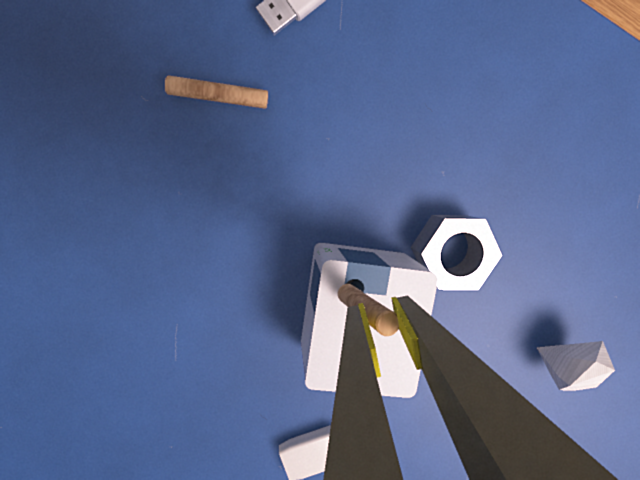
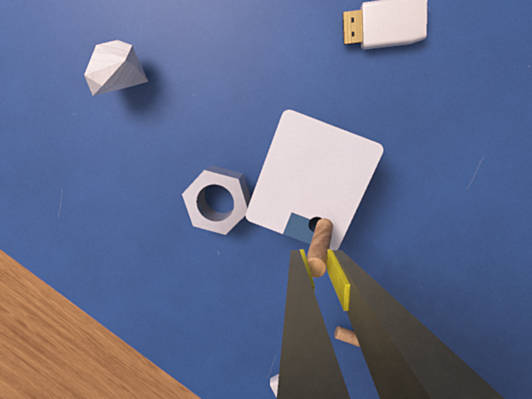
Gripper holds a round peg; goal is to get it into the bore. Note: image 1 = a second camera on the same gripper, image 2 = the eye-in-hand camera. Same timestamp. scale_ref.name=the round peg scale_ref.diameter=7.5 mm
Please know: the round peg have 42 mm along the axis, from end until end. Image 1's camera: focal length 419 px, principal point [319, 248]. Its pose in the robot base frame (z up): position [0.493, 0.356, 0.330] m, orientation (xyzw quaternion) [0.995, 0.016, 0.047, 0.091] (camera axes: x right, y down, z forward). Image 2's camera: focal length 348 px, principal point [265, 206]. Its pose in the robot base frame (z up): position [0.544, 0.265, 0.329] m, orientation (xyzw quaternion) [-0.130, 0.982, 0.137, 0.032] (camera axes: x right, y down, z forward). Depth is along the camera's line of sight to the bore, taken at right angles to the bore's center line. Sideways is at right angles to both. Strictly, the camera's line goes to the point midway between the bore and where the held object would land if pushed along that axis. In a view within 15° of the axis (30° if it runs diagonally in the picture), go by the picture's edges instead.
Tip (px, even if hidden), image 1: [346, 293]
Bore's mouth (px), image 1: [354, 288]
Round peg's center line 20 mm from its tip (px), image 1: [363, 305]
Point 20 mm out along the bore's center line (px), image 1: [364, 304]
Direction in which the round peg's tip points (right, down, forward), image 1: [-0.22, -0.10, 0.97]
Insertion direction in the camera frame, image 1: [-0.09, -0.18, 0.98]
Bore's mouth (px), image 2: [316, 224]
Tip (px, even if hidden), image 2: [324, 225]
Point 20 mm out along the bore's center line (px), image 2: [319, 240]
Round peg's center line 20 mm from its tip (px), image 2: [320, 243]
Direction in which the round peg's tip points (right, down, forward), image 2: [0.24, -0.30, 0.92]
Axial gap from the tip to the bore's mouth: 2 mm
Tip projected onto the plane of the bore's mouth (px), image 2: [324, 224]
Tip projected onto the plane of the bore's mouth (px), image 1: [345, 291]

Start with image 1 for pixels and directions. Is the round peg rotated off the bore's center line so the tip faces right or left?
Left

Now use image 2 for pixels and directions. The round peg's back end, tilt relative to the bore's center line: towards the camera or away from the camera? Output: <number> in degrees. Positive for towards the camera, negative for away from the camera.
-1
